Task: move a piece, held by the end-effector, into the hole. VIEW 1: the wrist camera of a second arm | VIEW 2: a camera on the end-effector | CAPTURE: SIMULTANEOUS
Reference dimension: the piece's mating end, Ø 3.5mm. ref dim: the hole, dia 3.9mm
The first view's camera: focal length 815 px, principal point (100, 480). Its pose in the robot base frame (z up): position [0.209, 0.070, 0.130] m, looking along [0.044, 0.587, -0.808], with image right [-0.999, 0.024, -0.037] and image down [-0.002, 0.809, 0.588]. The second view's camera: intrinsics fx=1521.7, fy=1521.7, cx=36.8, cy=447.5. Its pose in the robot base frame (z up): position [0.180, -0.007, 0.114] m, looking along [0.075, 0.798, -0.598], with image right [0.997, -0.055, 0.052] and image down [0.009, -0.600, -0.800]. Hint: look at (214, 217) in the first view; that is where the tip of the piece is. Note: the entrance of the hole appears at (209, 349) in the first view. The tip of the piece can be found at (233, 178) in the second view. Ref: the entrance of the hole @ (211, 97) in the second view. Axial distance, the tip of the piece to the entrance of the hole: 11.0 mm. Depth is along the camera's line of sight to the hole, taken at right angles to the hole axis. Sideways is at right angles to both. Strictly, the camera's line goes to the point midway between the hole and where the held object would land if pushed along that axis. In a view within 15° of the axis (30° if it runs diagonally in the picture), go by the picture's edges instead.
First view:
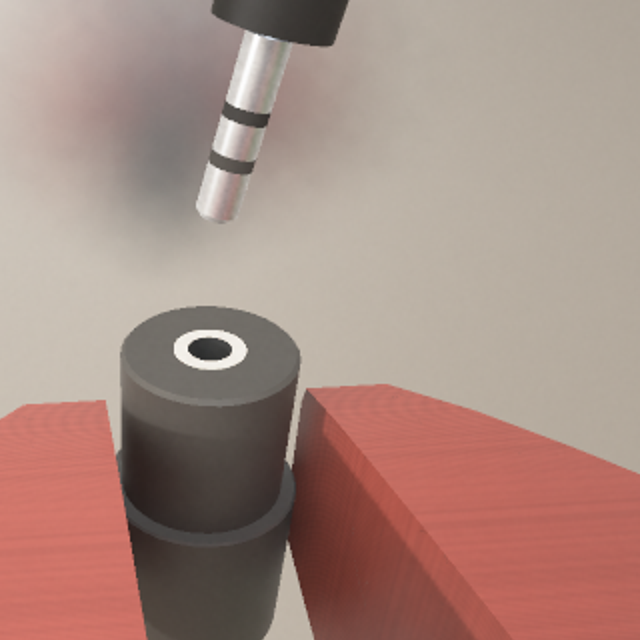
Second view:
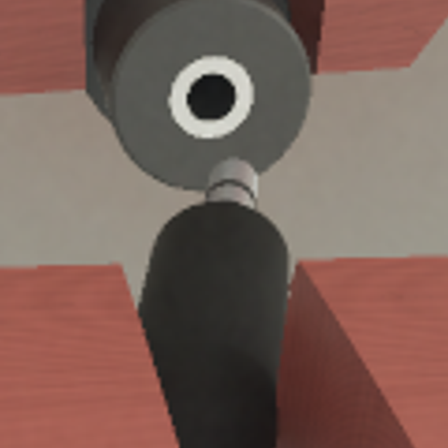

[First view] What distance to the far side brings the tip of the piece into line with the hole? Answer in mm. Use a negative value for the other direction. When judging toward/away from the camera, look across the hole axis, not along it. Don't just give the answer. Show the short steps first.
The first view: leading end at (214, 217), hole at (209, 349)
The second view: leading end at (233, 178), hole at (211, 97)
Let g be the gap along the axis, d the offset away from the first view's camera, and s the offset to the right in the first view
s ≈ -0.4 mm
In the first view it looks 10.5 mm out along the axis: 0.84 g + 0.54 d = 10.5
In the second view it looks -1.1 mm across the axis (right is positive): -0.6 d - 0.8 s = -1.1
Solving: g = 11.0 mm, d = 2.4 mm
Answer: -2.4
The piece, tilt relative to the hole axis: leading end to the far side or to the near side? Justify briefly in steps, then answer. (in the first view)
If it were straight, the piece would be seen about 66° from end-on
It's seen about 71° from end-on
Its rear end leans 71 - 66 = 5° to the far side, so its leading end points to the near side
Answer: Near side
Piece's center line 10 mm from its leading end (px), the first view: (254, 86)
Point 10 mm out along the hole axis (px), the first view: (217, 241)
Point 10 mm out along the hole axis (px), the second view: (233, 142)
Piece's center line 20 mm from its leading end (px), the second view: (212, 308)
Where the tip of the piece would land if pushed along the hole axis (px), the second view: (209, 127)
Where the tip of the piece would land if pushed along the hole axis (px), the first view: (206, 334)
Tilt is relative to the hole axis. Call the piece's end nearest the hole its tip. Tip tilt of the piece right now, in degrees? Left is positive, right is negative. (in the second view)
-13°
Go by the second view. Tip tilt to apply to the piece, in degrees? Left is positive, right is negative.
+13°
